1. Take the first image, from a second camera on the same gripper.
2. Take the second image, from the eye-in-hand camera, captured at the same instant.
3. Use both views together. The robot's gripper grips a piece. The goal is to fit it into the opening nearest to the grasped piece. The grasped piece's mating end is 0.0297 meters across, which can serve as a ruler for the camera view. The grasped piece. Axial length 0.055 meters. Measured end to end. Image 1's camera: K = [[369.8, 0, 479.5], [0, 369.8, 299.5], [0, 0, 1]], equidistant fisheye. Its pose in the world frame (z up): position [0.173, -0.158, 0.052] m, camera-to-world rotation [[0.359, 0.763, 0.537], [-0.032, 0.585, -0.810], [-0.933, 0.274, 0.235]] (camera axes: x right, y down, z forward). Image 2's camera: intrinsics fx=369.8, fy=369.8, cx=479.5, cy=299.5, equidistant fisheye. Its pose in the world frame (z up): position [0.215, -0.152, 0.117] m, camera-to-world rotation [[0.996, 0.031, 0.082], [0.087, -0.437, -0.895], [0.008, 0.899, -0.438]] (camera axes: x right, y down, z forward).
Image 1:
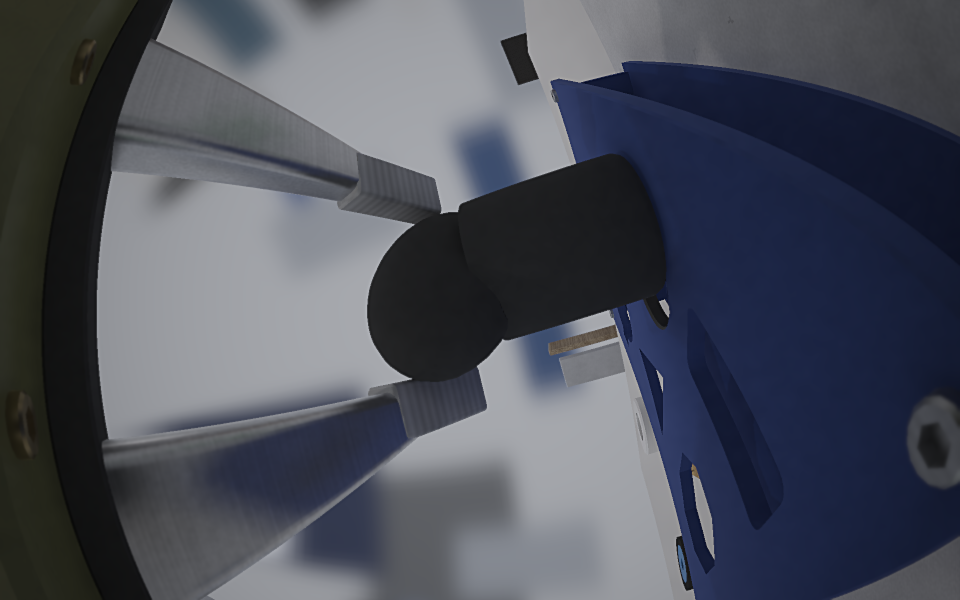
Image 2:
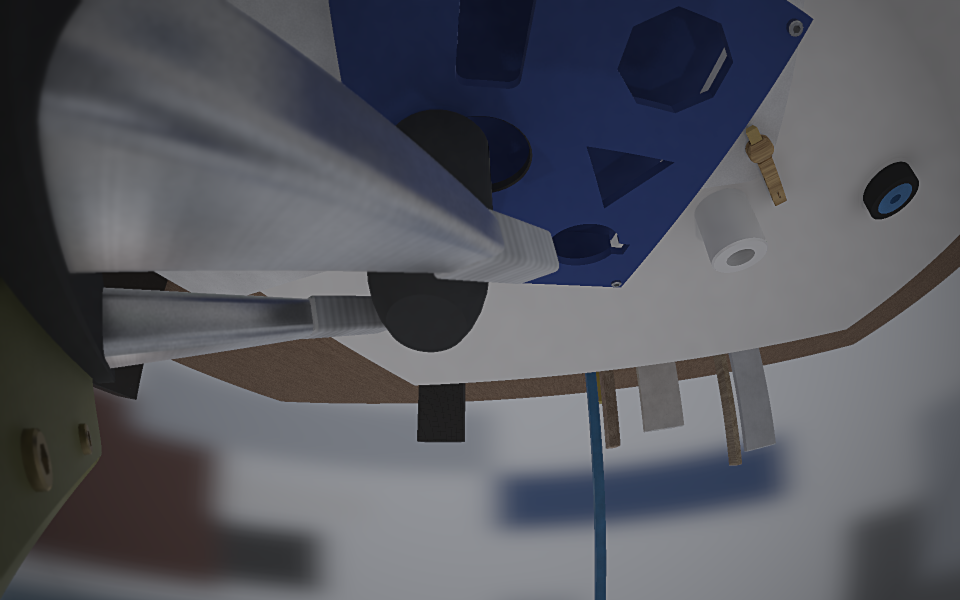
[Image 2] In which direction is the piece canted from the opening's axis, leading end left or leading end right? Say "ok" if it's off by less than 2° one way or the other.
ok
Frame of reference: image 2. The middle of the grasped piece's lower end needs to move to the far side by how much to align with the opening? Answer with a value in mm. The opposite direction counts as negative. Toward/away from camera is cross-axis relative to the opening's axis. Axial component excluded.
4.0
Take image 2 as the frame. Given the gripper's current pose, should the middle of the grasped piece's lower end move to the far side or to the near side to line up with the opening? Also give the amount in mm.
far side, 4.0 mm
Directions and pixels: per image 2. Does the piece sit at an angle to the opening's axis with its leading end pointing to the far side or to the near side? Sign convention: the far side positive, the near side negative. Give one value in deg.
1
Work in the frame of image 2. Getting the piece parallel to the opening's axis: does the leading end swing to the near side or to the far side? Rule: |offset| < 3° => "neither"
neither
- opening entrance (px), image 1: (643, 261)
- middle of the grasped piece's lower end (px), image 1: (637, 222)
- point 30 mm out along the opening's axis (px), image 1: (518, 297)
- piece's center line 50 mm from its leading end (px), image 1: (412, 296)
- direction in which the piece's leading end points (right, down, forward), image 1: [0.93, -0.29, -0.23]
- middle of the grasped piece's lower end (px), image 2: (437, 149)
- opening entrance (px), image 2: (478, 158)
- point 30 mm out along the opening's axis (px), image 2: (479, 239)
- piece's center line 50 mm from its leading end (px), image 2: (427, 305)
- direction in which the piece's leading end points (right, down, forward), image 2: [-0.03, -0.89, 0.45]
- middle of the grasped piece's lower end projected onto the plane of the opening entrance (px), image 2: (437, 147)
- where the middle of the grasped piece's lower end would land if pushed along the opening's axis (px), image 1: (641, 221)
